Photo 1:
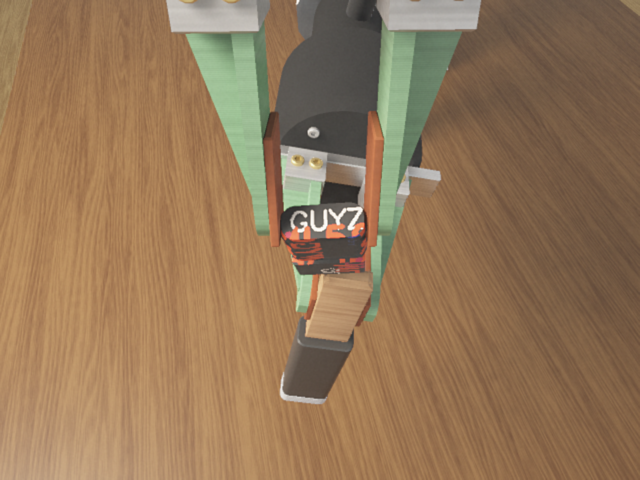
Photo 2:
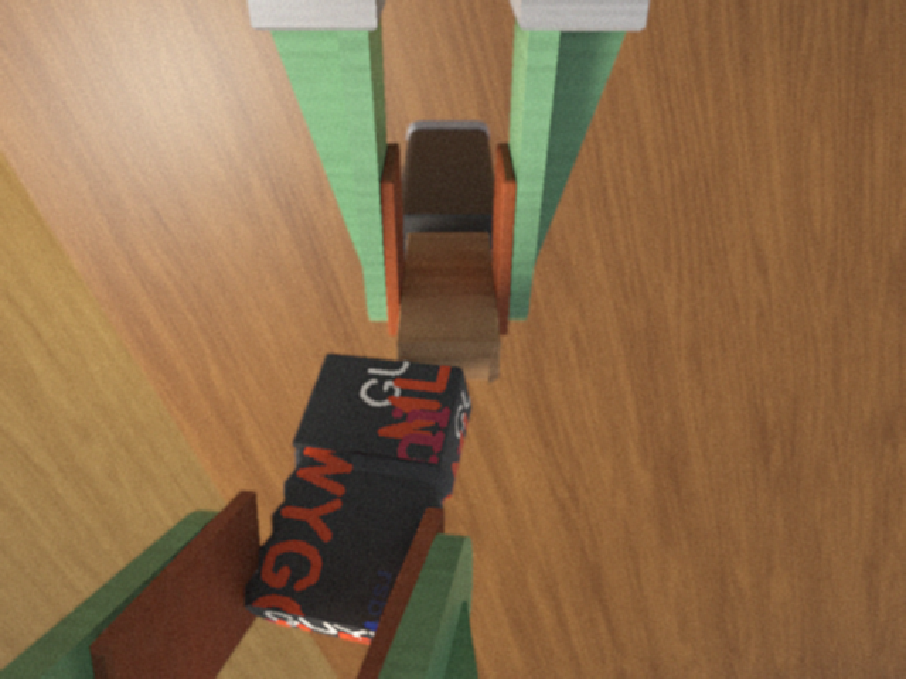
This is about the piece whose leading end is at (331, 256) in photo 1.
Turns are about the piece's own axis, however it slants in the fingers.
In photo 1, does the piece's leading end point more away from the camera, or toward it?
Away
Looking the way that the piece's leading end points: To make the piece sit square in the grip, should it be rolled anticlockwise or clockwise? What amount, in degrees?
2° clockwise
